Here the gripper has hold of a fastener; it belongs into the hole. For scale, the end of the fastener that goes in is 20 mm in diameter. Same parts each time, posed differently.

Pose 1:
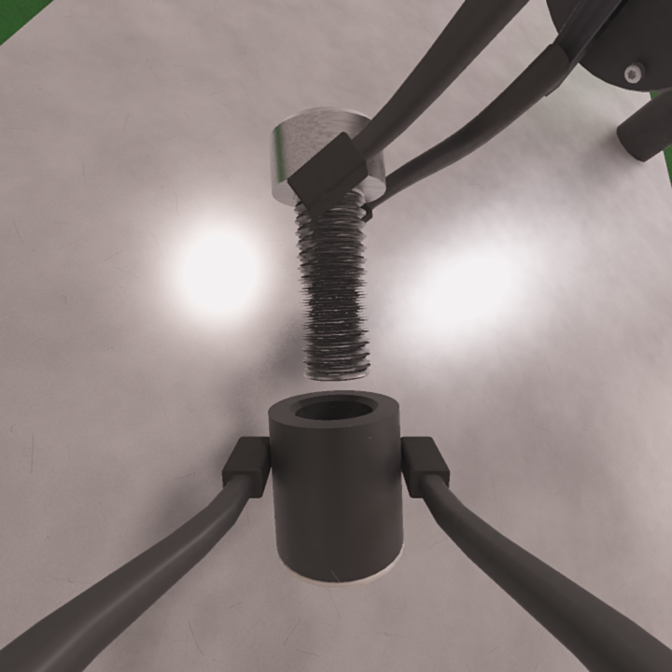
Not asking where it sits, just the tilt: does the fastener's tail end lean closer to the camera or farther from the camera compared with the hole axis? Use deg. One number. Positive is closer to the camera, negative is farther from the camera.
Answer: 0
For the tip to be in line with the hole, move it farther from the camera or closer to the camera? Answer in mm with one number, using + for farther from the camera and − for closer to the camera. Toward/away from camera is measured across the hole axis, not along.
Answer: -6
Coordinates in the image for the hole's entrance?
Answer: (333, 405)
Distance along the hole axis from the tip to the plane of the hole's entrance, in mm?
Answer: 7 mm

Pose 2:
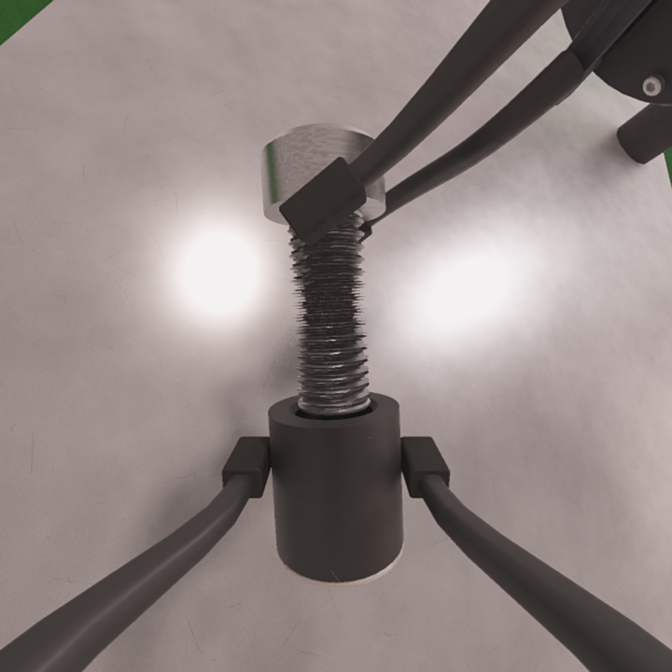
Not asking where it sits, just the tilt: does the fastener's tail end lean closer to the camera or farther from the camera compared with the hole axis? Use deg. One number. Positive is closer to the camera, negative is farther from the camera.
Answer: 0
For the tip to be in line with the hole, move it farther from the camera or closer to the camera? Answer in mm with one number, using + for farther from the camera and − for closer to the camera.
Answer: 0
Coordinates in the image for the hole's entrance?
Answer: (333, 405)
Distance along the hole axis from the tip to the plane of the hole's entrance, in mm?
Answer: 0 mm

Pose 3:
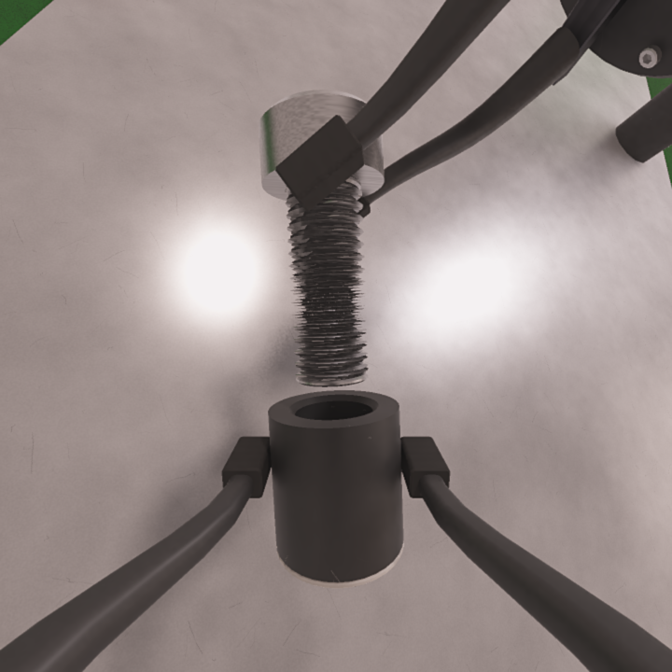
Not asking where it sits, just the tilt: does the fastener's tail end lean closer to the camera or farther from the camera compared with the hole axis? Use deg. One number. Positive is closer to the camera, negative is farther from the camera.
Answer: 0
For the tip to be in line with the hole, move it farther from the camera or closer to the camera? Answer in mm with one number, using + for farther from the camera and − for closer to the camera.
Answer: 0
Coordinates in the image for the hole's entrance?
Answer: (333, 405)
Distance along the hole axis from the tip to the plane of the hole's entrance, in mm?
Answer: 7 mm

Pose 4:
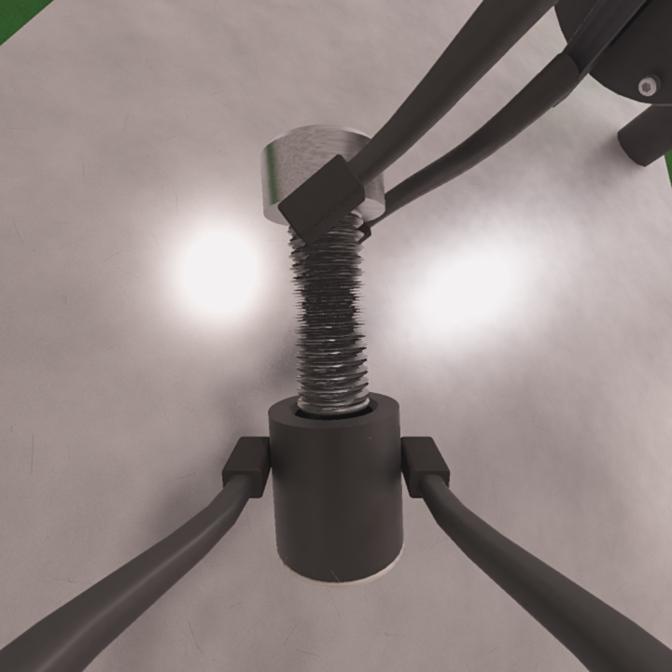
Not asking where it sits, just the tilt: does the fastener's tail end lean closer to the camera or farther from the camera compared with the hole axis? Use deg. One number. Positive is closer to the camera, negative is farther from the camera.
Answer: 0
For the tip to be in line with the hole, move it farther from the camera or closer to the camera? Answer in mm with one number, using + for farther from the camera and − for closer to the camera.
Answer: 0
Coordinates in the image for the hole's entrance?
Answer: (333, 405)
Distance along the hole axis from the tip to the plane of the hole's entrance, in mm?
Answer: 0 mm

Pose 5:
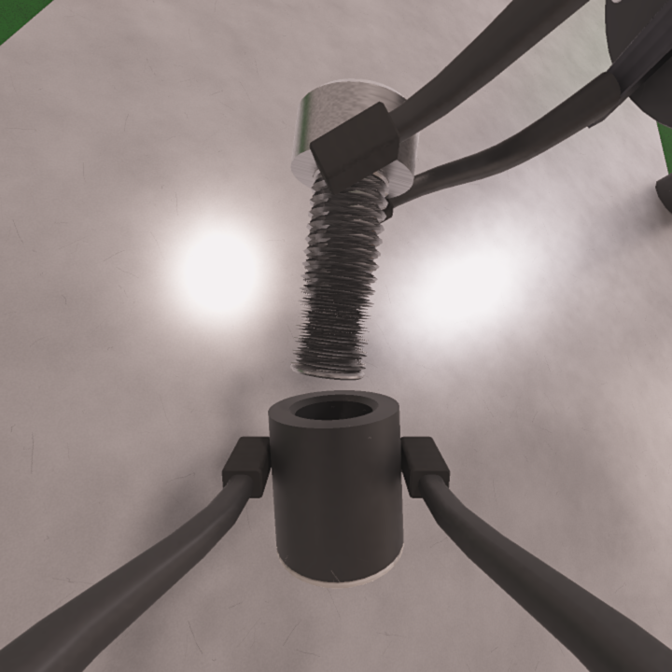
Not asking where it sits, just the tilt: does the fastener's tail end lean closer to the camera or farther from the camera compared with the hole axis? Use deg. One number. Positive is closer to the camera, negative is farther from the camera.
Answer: -2
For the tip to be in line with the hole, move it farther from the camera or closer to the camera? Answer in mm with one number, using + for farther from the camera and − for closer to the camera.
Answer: 3
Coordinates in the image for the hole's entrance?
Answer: (333, 405)
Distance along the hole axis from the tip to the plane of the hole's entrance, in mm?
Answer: 9 mm
